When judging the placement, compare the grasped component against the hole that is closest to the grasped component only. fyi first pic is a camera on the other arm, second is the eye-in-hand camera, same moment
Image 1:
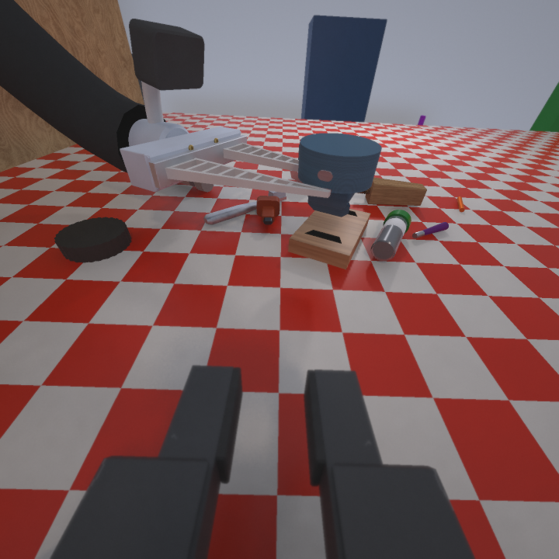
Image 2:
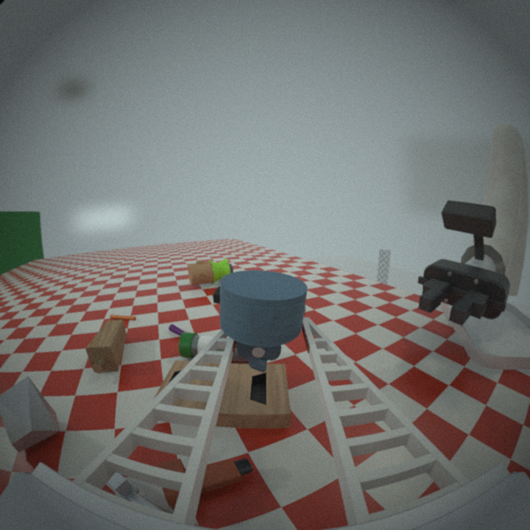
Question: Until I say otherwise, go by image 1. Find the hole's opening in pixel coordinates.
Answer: [324, 235]
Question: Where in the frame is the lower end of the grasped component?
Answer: [328, 211]
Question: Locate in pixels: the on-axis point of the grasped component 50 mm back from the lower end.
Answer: [338, 149]
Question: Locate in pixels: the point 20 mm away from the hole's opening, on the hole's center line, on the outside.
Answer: [328, 215]
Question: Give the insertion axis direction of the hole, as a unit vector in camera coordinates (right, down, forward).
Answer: [-0.04, 0.76, 0.65]
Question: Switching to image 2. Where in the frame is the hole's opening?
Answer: [258, 387]
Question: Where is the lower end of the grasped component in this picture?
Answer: [257, 360]
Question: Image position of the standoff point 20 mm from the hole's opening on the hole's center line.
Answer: [257, 365]
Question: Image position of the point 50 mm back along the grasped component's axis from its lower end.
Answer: [263, 288]
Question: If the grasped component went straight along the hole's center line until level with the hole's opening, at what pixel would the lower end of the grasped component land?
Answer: [258, 387]
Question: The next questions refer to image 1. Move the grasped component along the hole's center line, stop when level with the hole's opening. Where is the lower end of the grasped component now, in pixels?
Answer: [324, 235]
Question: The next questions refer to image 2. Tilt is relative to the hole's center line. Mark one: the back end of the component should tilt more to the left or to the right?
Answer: left
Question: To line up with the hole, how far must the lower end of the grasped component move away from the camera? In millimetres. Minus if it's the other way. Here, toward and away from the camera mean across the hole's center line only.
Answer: +0.1
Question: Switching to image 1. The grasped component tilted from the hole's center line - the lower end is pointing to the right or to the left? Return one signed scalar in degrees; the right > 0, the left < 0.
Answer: +1
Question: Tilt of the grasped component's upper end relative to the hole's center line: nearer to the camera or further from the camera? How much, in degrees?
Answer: nearer, 5°
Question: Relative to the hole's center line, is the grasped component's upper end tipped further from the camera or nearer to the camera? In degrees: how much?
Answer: nearer, 5°
